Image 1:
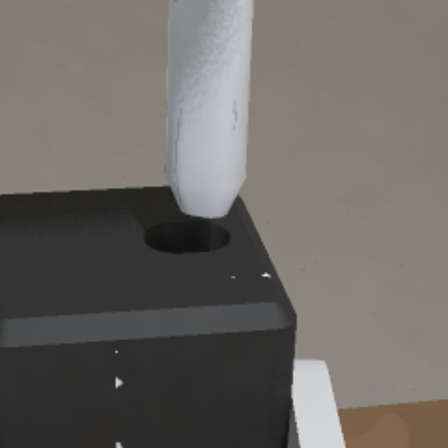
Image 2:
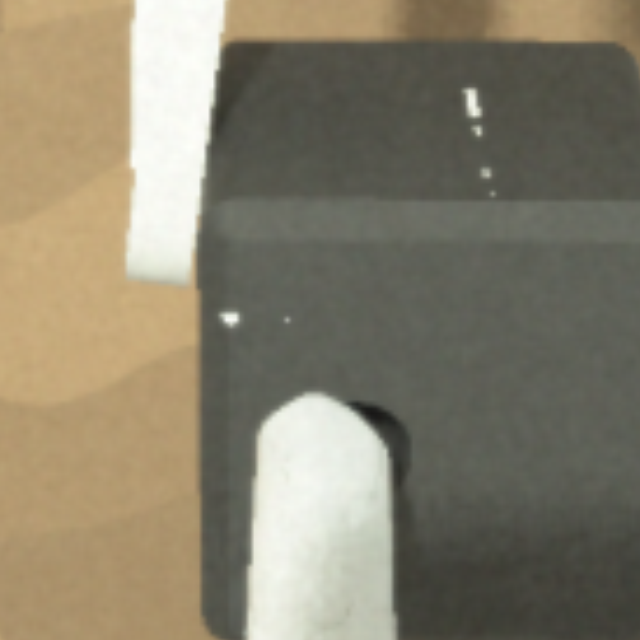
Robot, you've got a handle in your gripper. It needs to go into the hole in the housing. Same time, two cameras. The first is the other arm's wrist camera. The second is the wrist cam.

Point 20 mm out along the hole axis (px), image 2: (342, 596)
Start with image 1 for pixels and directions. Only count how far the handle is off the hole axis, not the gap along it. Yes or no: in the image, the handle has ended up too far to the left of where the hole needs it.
No
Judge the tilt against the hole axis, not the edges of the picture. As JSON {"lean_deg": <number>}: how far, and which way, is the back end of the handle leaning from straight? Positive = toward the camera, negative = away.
{"lean_deg": -4}
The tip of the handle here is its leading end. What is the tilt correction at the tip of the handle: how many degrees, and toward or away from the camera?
4° away from the camera
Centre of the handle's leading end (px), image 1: (204, 210)
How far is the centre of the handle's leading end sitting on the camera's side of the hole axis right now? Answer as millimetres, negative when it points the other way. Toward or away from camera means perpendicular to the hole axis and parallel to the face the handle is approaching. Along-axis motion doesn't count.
+5
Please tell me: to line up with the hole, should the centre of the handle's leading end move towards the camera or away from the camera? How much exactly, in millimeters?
5 mm away
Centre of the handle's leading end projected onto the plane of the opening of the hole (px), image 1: (202, 256)
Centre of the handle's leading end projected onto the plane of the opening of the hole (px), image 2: (322, 387)
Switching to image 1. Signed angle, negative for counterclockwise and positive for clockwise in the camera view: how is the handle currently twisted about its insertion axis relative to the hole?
31°
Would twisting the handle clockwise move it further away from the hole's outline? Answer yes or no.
Yes
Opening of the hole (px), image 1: (186, 236)
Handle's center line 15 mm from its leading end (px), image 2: (322, 547)
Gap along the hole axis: 6 mm
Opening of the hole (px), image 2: (337, 454)
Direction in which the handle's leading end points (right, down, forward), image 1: [-0.02, 0.94, 0.34]
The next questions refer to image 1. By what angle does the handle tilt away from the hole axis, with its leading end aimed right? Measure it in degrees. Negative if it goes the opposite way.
0
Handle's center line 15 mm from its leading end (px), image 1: (208, 78)
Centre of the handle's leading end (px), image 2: (323, 424)
